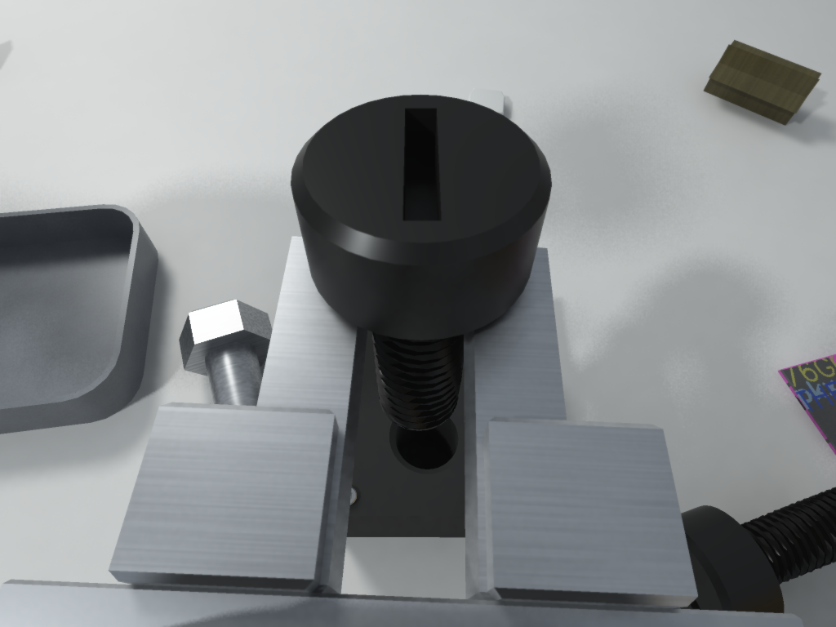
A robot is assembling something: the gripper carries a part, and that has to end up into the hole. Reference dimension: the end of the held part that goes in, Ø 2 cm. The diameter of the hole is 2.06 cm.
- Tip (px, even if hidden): [418, 395]
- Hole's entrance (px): [427, 435]
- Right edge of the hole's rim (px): [458, 439]
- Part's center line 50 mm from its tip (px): [420, 255]
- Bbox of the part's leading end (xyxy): [382, 364, 455, 429]
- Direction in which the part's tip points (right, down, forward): [-0.01, 0.61, 0.79]
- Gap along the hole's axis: 45.0 mm
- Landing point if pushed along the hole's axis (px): [415, 450]

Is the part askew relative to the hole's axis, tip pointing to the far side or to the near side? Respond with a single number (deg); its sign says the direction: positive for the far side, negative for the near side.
-6

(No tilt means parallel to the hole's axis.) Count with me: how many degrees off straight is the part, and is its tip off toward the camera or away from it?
6 degrees, toward the camera.

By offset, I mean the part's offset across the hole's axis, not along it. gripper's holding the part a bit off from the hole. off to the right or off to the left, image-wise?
to the left

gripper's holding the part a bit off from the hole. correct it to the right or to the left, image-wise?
to the right

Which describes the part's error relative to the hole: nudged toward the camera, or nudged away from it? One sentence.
It's nudged toward the camera.
